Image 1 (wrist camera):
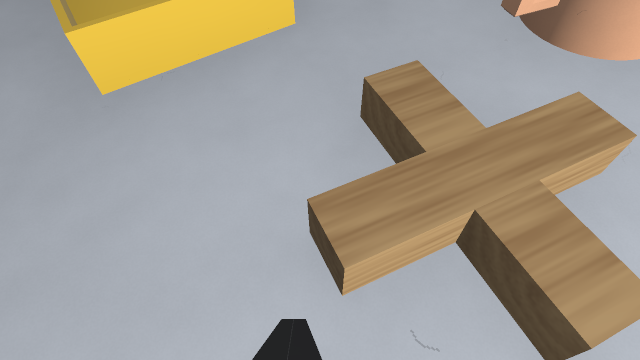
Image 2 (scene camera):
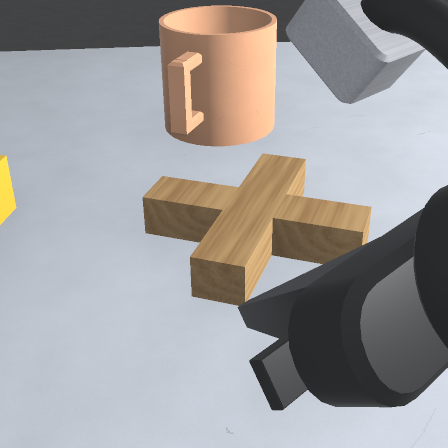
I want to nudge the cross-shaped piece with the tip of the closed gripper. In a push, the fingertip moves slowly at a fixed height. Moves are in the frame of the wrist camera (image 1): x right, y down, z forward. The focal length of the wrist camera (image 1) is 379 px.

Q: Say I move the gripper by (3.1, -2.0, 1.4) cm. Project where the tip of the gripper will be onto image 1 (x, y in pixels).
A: (387, 255)

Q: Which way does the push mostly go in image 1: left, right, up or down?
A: right

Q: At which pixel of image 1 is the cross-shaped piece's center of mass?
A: (471, 184)

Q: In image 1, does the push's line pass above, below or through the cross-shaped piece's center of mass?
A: Through it

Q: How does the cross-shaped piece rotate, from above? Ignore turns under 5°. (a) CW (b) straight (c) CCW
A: b
